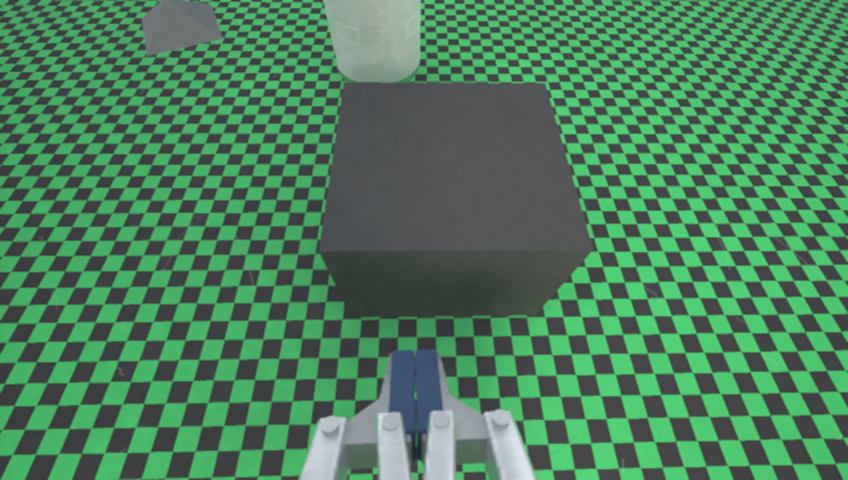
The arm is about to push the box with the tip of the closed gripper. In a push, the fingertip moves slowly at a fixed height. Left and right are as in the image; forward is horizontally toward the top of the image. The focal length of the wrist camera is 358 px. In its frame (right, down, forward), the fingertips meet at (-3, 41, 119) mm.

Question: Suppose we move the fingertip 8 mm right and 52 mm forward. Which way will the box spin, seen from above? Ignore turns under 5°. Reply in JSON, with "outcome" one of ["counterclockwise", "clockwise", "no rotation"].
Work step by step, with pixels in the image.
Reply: The push goes from (414, 363) to (436, 229).
In the image, it goes mostly up.
The center of mass is at (444, 204). Projected to the push's height, it's at (447, 179).
The push's line passes through the center of mass.
Pushing up, through the center of mass, slides it with almost no turn.
Answer: {"outcome": "no rotation"}
